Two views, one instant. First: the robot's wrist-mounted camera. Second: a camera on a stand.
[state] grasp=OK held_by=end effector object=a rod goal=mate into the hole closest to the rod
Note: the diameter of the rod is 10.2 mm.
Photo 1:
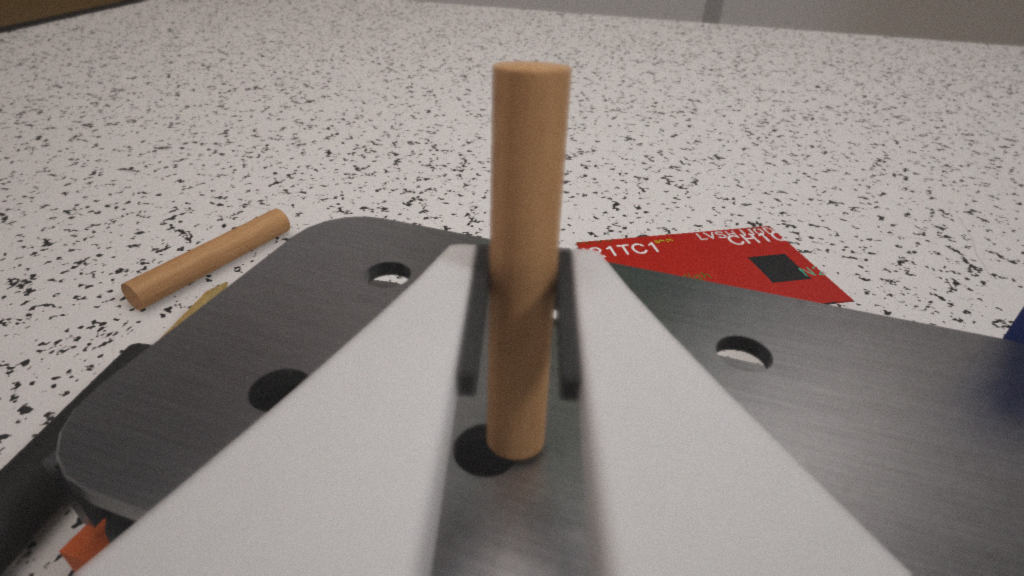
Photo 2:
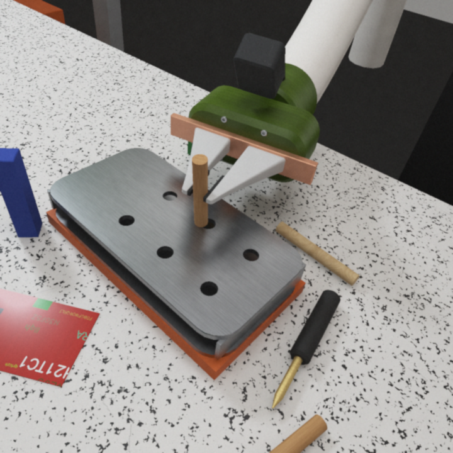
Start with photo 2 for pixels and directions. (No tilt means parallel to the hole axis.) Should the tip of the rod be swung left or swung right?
It should be swung left.
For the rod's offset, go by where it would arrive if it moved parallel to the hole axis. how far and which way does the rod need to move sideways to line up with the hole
5.3 mm right
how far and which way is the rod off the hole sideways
5.3 mm left
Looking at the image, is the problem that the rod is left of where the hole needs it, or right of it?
It's left of it.
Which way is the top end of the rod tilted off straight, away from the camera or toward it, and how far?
Toward the camera, 6.8 degrees
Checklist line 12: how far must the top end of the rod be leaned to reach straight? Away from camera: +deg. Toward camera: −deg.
6.8°
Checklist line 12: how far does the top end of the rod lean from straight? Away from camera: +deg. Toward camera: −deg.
-6.8°
